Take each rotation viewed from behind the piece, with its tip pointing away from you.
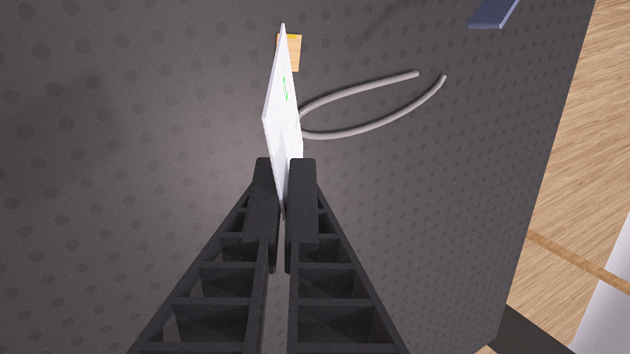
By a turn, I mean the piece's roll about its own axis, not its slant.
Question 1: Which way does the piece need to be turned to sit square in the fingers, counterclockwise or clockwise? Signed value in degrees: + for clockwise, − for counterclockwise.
9
